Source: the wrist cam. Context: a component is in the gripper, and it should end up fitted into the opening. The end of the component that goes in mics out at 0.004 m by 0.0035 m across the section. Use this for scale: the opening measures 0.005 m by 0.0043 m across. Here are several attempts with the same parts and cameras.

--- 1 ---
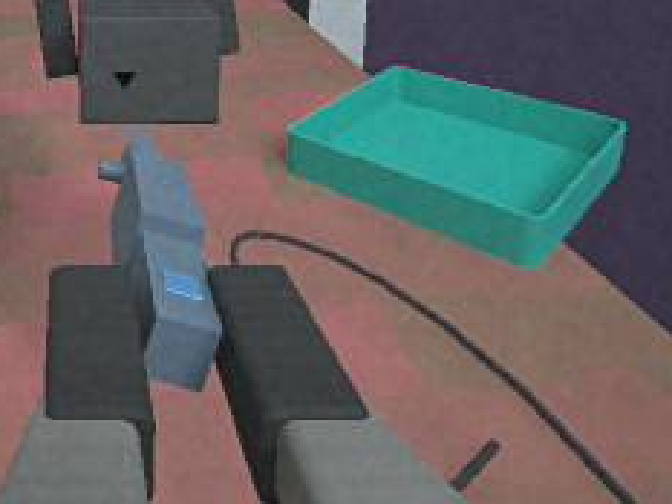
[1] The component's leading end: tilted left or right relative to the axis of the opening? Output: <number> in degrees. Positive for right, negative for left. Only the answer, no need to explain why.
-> +1
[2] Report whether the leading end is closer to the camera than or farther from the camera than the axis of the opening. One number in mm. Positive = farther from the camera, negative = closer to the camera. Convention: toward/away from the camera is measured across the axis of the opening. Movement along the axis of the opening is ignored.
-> +3
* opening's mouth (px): (124, 79)

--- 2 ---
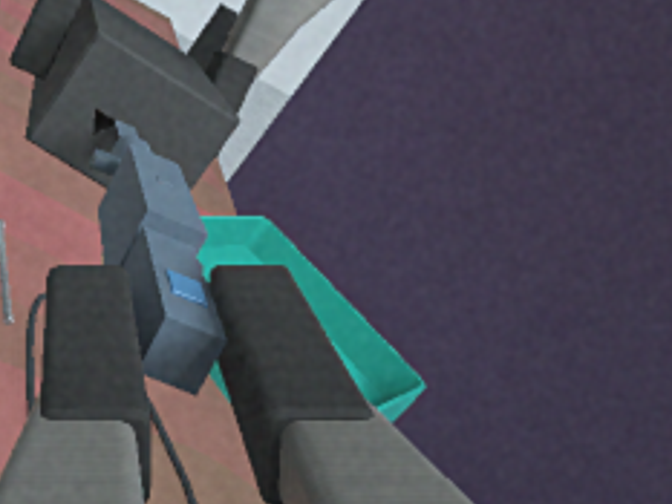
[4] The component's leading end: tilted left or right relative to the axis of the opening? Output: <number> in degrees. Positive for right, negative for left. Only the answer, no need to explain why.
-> 0
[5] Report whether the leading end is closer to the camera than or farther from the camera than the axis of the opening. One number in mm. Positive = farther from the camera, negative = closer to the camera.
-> +2
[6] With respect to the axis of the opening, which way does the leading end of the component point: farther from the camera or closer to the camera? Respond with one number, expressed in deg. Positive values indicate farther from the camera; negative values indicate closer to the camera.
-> -1
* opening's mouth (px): (102, 121)

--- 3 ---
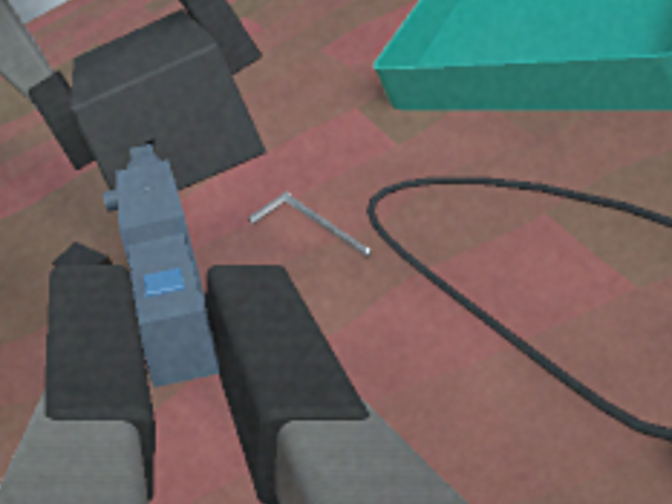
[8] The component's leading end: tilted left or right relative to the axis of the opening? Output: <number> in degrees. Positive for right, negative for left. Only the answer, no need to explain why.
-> +1
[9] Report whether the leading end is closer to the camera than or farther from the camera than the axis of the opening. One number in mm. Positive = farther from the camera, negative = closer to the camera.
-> -3
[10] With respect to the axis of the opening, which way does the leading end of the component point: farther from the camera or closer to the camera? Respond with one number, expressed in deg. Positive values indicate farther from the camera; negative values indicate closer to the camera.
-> +2
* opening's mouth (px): (145, 150)

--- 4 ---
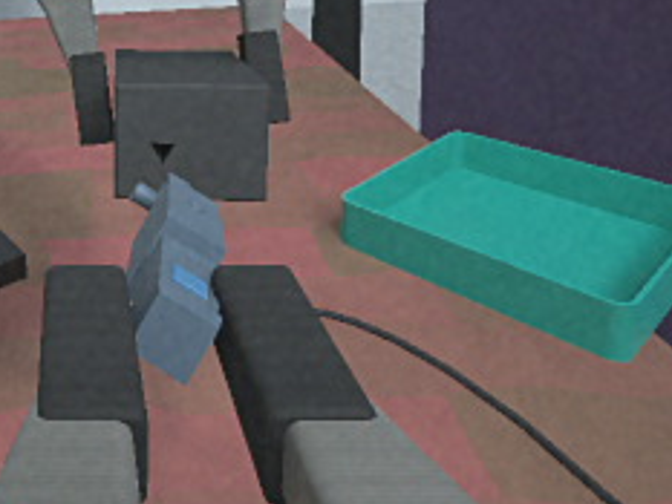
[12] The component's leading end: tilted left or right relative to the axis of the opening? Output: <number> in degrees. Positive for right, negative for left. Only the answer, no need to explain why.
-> +4
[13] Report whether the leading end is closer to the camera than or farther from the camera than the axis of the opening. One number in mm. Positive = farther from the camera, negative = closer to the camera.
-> +1
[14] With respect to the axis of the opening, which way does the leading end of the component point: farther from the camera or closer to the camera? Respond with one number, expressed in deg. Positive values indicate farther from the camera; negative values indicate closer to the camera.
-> +6
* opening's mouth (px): (162, 150)

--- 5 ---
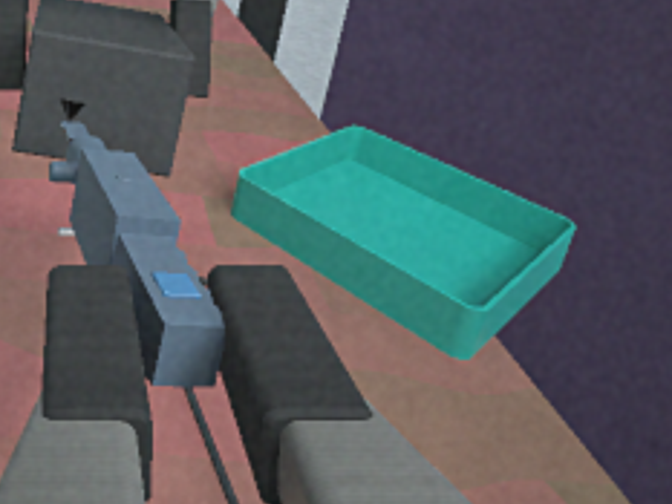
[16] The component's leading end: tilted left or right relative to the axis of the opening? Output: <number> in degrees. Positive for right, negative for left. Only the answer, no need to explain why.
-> -10
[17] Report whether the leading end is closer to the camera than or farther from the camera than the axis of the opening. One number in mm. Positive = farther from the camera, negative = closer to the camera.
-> +1
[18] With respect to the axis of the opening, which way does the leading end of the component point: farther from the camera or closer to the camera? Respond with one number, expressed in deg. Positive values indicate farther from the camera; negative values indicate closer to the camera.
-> -2
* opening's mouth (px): (71, 108)
